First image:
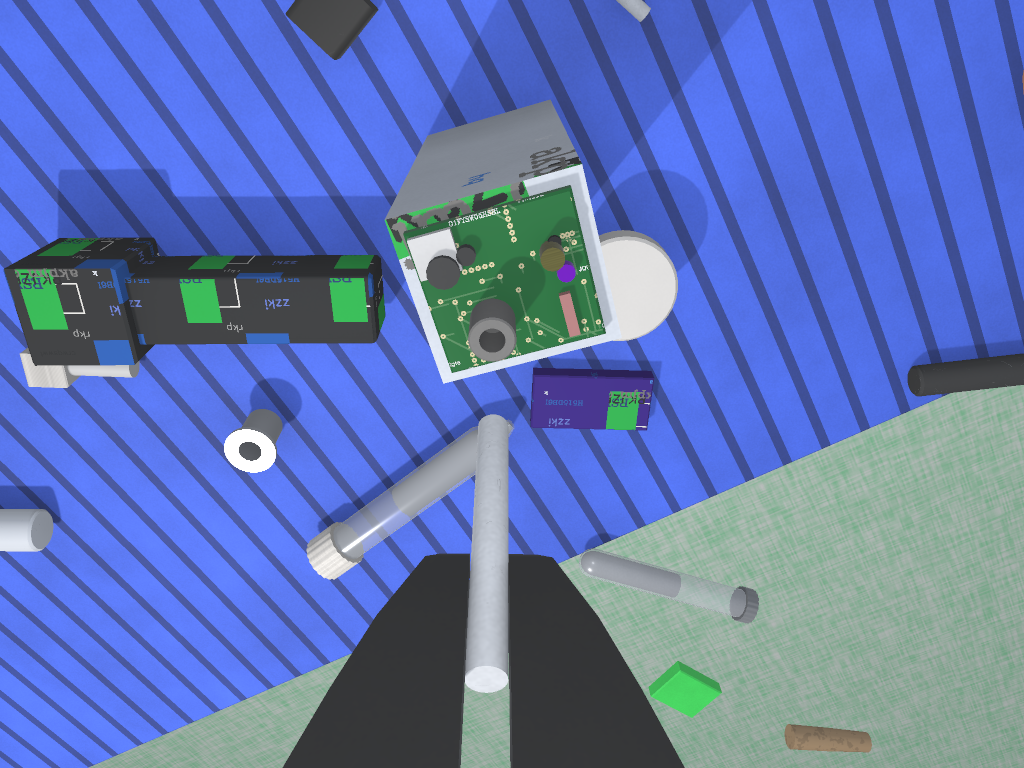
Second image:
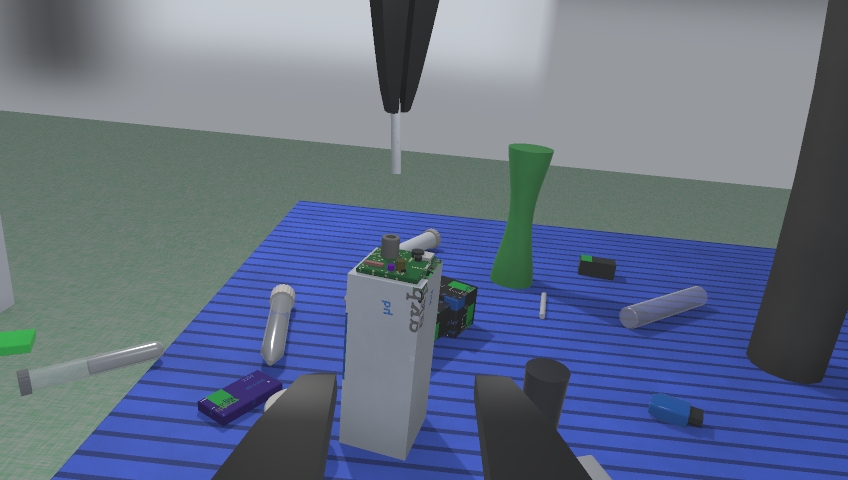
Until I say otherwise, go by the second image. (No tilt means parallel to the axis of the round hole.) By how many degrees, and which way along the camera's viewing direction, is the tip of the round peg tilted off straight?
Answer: 4° toward the camera
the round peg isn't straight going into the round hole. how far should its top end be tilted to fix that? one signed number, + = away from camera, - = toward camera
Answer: -4°
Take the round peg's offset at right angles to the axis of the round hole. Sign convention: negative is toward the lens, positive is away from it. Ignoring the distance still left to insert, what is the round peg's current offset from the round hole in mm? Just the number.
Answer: -0.7
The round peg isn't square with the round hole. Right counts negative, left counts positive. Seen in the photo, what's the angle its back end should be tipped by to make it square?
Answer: -5°
